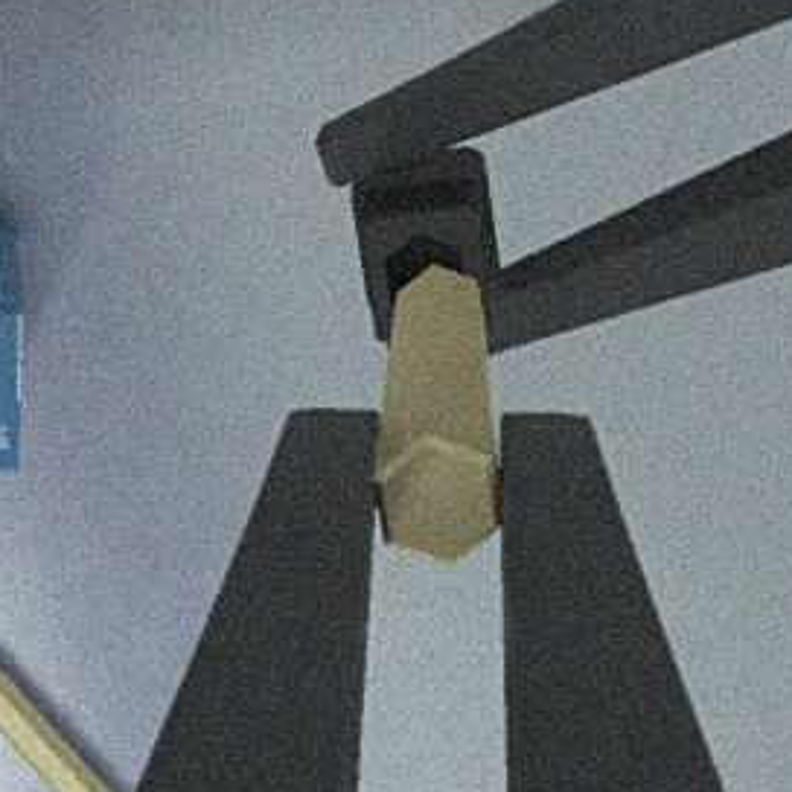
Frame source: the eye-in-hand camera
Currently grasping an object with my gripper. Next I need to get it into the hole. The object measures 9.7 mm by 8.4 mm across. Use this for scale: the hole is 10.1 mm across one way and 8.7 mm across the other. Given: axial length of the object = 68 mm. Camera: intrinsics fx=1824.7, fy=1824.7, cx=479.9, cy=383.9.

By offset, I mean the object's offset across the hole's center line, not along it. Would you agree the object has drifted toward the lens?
Yes
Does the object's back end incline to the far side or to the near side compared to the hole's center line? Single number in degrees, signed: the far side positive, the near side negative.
-6.7
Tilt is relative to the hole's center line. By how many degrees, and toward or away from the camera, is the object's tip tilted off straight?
6.7 degrees, away from the camera.
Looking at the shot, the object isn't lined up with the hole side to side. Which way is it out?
Right
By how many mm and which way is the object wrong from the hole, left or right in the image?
1.7 mm right
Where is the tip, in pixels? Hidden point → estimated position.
(440, 308)
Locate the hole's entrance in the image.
(425, 275)
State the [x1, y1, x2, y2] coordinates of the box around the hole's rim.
[384, 234, 466, 316]
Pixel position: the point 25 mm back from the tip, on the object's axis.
(440, 362)
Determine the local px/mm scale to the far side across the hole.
8.6
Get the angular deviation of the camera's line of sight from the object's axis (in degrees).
11.3°
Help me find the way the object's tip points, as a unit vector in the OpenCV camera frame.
[-0.02, -0.24, 0.97]
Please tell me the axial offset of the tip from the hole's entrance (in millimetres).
14.2 mm
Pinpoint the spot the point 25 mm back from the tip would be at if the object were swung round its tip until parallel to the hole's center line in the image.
(440, 393)
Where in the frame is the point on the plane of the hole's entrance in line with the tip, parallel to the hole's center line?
(441, 269)
